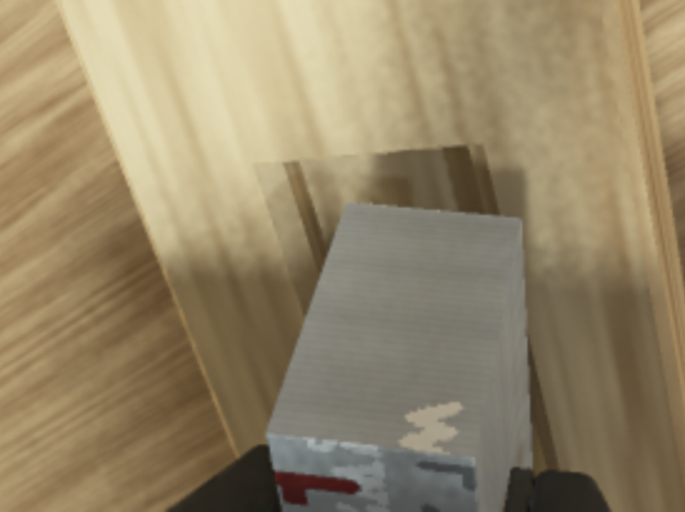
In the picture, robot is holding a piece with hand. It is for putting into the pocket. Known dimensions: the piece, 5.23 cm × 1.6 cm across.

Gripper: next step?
Swing the piece's rear end 4 degrees right and 4 degrees towards the camera, pivoting on its leading end. Roll it 8 degrees counterclockwise, as seen from its rear end. Move the piece 3 mm left and 4 mm away from the camera. Then guide it straight in.
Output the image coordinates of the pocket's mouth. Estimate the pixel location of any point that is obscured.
[428, 367]
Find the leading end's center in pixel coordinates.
[450, 392]
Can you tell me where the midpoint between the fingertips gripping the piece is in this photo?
[423, 495]
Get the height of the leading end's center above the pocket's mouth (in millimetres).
5 mm
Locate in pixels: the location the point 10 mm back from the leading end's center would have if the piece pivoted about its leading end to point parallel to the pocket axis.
[437, 487]
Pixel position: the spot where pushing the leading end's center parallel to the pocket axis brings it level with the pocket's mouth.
[456, 346]
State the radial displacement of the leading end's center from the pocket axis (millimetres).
5 mm
